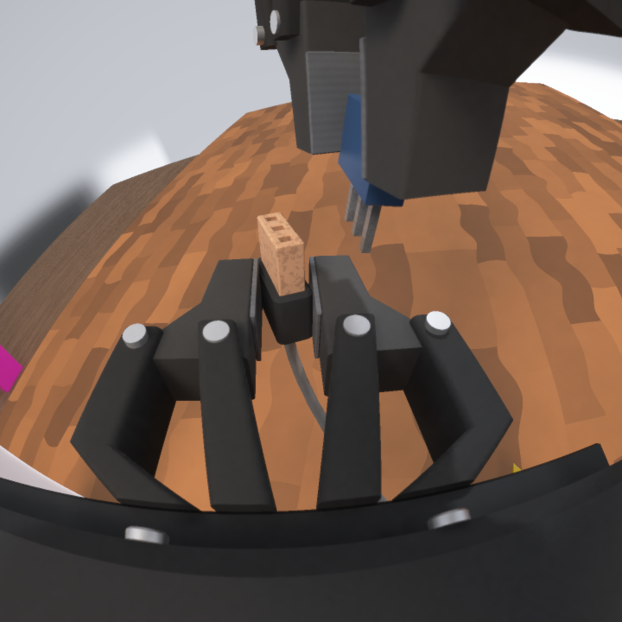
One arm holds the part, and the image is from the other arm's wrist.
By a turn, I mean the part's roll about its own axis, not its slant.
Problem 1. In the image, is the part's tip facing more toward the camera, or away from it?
away
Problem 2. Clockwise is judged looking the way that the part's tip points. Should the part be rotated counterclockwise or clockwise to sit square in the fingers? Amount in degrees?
counterclockwise, 10°
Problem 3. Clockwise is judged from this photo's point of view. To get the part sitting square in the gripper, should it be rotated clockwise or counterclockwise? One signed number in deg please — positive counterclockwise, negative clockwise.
+10
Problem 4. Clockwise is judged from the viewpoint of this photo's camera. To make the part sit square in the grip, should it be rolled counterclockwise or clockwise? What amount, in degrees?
counterclockwise, 10°
